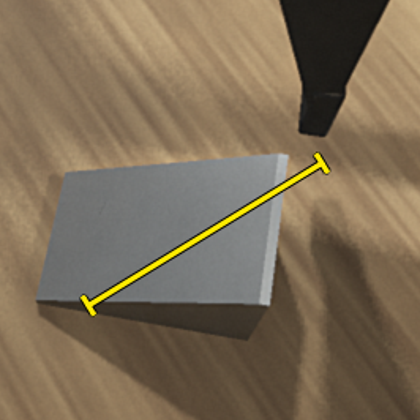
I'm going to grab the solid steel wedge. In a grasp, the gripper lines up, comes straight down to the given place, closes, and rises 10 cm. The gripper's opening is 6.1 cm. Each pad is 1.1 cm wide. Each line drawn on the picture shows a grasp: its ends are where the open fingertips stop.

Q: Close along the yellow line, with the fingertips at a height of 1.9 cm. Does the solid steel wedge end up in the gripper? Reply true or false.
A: false
